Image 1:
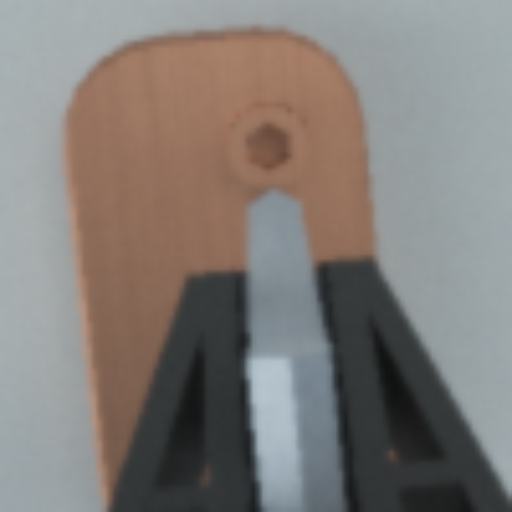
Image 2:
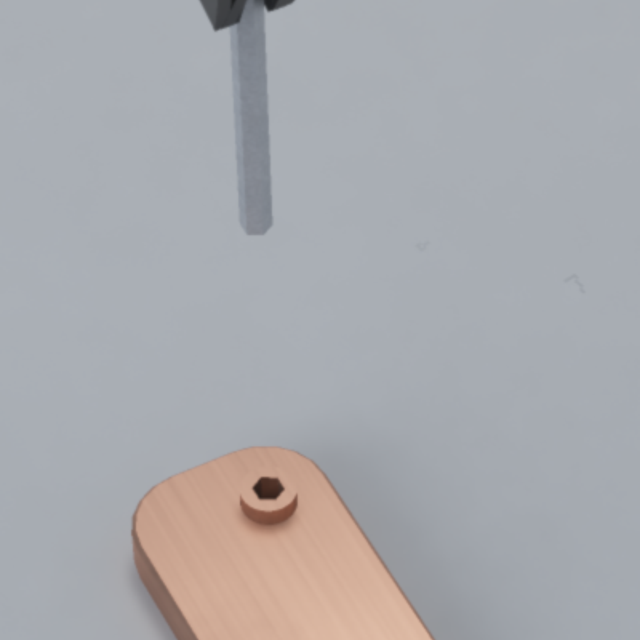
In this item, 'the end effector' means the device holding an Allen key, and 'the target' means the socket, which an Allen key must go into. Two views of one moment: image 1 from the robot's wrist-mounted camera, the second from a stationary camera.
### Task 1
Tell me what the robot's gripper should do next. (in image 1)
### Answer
It's lined up and straight, so guide it straight in.
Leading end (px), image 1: [275, 217]
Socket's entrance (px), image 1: [268, 146]
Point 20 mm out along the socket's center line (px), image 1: [270, 164]
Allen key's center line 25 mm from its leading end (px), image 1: [279, 260]
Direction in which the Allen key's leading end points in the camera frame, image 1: [-0.08, -0.13, 0.99]
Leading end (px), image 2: [256, 225]
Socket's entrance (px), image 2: [268, 488]
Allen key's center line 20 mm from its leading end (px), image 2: [252, 134]
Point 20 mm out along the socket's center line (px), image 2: [265, 413]
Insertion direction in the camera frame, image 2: [0.01, 0.60, 0.80]
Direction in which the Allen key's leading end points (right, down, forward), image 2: [0.01, 0.60, 0.80]
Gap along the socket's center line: 6.5 cm
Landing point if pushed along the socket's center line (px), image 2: [268, 488]
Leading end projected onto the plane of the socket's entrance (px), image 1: [268, 145]

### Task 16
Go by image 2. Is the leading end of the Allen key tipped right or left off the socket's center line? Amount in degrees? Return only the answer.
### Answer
0°
